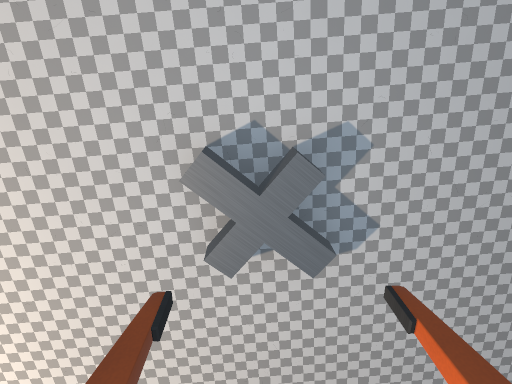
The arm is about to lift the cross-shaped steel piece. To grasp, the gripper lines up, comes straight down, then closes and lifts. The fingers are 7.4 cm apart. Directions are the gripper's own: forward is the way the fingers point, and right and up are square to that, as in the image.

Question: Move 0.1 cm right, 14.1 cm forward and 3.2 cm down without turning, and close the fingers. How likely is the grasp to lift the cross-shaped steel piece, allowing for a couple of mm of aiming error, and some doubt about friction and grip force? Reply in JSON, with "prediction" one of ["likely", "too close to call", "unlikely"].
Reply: {"prediction": "likely"}

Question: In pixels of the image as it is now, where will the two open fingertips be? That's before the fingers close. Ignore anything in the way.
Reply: (218, 216) and (306, 214)

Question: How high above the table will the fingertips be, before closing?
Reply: 1.5 cm
